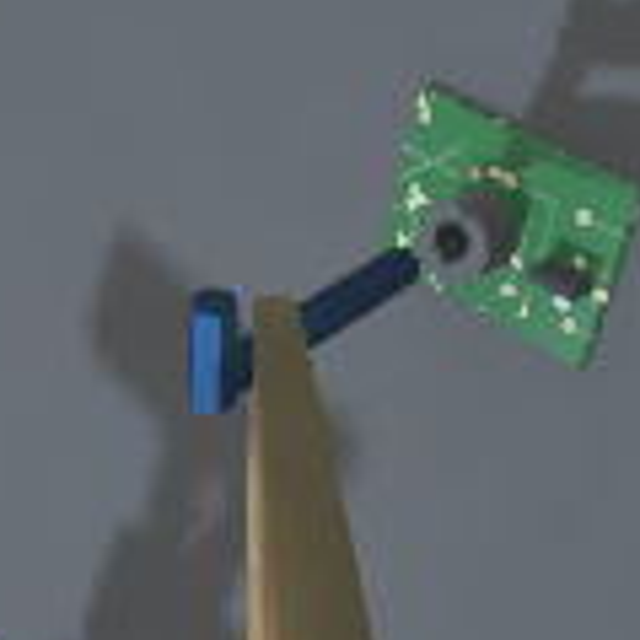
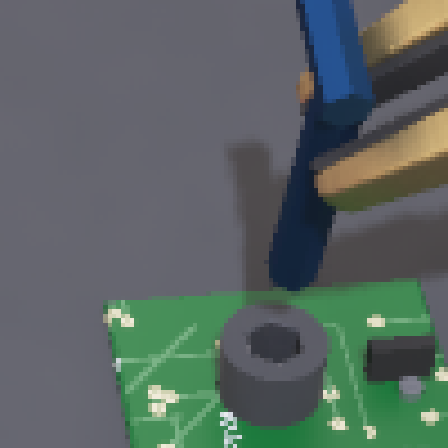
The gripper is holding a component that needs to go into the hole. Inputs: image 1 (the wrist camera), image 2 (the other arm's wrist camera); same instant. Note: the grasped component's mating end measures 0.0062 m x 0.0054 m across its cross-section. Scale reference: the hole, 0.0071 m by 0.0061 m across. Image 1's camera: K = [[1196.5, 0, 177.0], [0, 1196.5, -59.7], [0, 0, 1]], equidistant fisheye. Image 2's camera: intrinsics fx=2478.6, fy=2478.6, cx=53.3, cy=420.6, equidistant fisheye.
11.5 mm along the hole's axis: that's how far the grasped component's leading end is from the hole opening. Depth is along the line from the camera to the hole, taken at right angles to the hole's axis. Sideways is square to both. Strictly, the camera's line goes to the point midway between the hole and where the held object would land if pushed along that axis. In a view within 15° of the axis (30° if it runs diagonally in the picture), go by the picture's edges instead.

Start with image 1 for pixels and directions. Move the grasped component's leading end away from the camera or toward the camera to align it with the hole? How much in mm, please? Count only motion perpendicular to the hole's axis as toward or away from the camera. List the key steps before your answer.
Image 1: tip at [407, 262], hole at [450, 242]
Image 2: tip at [290, 273], hole at [274, 341]
Let g be the gap along the axis, d the offset away from image 1's camera, and s the offset downward in image 1
s ≈ 0.6 mm
In image 1 it looks 6.6 mm out along the axis: 0.63 g + 0.78 d = 6.6
In image 2 it looks 8.2 mm out along the axis: 0.69 g - 0.61 d - 0.39 s = 8.2
Solving: g = 11.5 mm, d = -0.8 mm
=> away, 0.8 mm
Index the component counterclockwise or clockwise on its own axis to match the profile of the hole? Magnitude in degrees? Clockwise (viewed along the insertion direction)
0°
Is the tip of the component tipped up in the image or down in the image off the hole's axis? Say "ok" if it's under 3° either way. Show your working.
Tip at [407, 262]
30 mm back along its center line: [253, 358]
If it were straight, that would be at [255, 312]
The difference has a component of 42.7 px down in the image
At about 7.87 px/mm, that's 42.7 / 7.87 = 5.4 mm
Its back end leans asin(5.4 / 30) = 10° that way, so its tip points up in the image
=> up
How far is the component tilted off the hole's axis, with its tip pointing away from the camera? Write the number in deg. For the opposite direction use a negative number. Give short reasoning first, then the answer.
Tip at [407, 262]
30 mm back along its center line: [253, 358]
If it were straight, that would be at [255, 312]
The difference has a component of 21.0 px away from the camera
At about 5.28 px/mm, that's 21.0 / 5.28 = 4.0 mm
Its back end leans asin(4.0 / 30) = 8° that way, so its tip points toward the camera
=> -8
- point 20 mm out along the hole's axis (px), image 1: [363, 272]
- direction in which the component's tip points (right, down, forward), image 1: [0.76, -0.24, 0.60]
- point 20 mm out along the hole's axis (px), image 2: [289, 222]
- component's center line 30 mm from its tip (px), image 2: [332, 124]
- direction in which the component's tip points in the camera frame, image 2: [-0.07, 0.48, 0.87]
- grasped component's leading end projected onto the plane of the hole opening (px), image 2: [282, 340]
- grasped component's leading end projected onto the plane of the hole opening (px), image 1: [455, 245]
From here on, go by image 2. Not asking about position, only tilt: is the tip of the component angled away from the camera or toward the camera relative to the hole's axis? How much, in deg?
away, 12°
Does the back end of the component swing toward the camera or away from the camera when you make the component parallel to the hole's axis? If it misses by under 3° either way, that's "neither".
away
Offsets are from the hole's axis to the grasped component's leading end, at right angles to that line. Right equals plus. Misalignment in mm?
0.9 mm
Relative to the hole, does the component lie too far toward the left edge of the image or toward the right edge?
It lies too far toward the right edge.
